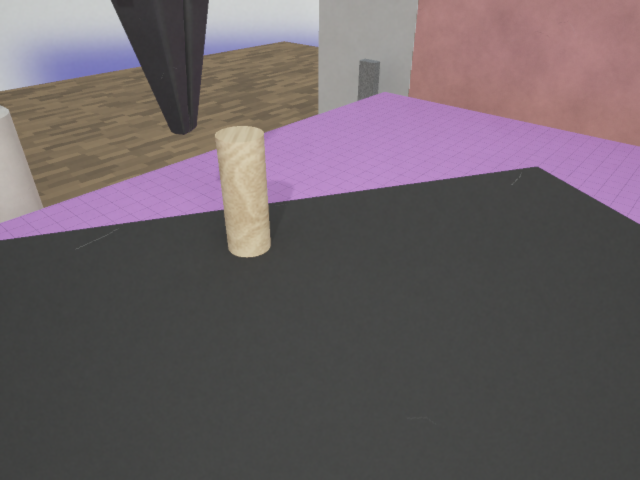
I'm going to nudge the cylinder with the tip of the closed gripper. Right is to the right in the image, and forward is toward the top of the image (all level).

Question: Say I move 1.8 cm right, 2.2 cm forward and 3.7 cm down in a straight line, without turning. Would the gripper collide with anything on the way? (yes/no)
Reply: no
